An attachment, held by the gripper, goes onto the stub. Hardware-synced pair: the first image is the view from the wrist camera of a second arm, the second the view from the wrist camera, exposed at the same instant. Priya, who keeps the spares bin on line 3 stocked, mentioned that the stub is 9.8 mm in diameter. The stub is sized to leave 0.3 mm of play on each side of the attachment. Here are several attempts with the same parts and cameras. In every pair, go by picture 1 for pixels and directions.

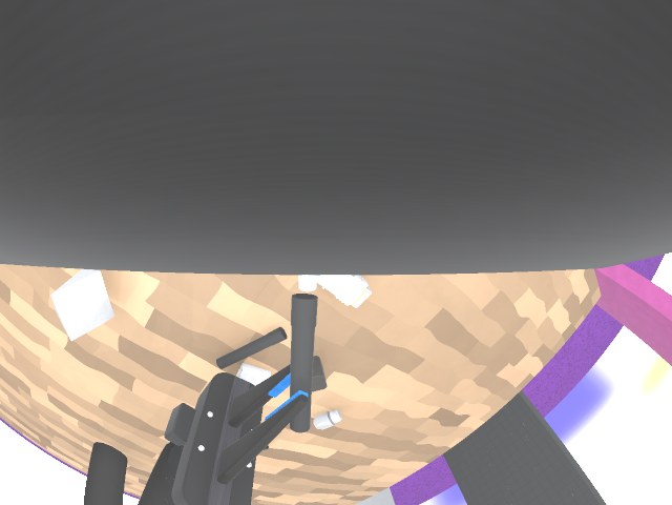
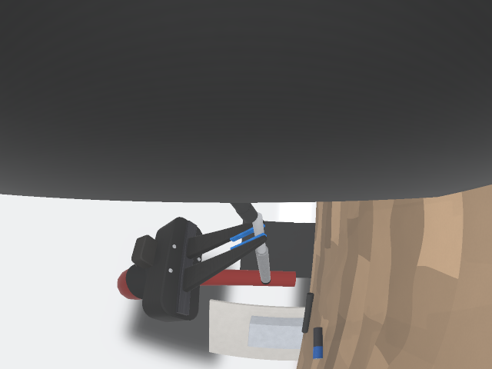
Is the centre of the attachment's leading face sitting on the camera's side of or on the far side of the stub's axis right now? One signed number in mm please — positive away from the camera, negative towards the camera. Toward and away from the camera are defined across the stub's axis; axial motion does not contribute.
-5.4
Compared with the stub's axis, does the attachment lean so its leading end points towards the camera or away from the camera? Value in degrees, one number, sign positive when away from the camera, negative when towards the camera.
16
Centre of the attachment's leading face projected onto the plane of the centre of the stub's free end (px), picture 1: [304, 292]
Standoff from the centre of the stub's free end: 2.4 mm

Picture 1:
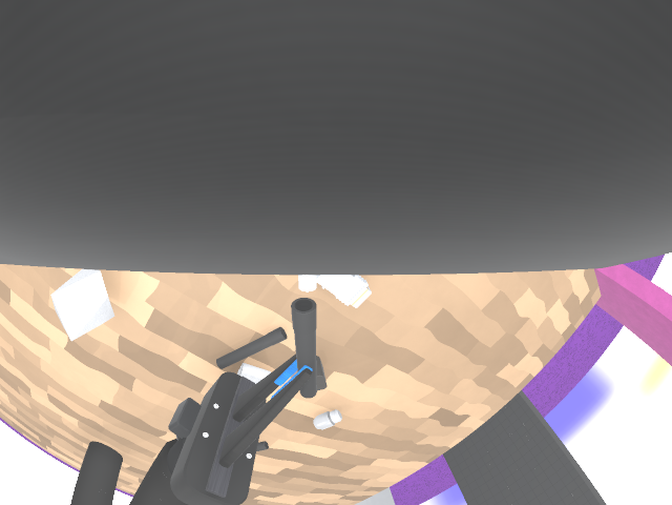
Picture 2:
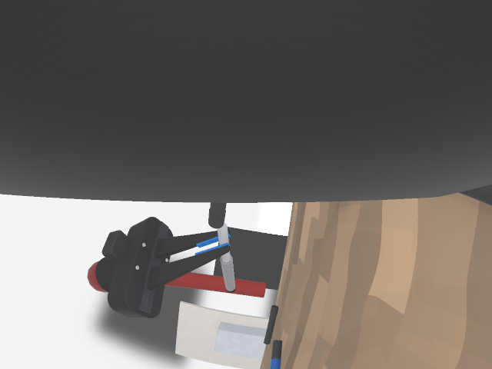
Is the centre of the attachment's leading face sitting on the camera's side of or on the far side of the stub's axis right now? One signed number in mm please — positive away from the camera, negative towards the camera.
-4.3
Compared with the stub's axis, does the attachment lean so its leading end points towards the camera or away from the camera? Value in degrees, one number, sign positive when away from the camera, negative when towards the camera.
-10
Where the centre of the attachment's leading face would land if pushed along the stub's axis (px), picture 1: [303, 291]
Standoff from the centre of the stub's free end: 8.6 mm

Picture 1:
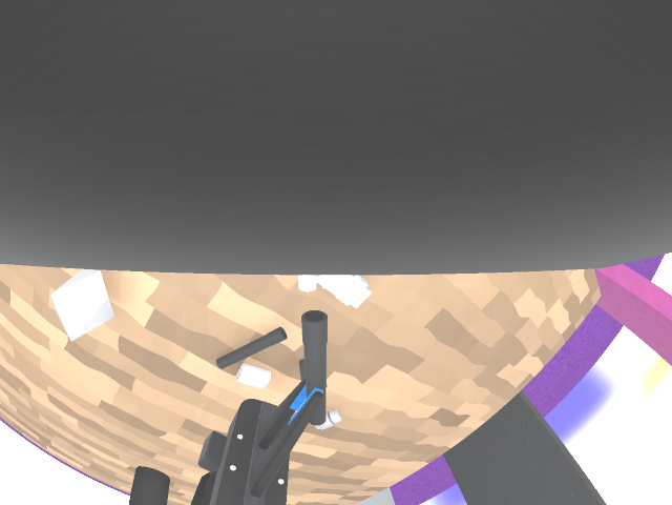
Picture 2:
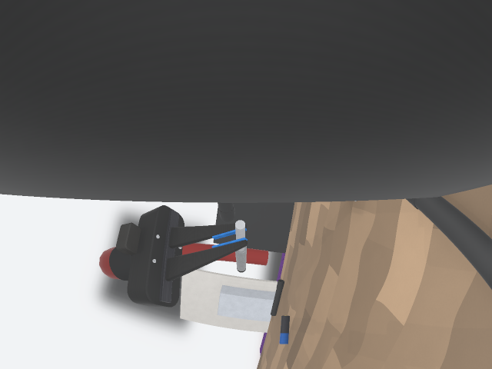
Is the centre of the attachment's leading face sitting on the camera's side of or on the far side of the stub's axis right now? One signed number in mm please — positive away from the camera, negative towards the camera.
-11.5
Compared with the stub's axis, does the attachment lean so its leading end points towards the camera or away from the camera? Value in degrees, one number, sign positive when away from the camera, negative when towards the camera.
1
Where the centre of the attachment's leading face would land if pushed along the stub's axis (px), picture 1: [314, 297]
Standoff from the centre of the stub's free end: 11.4 mm
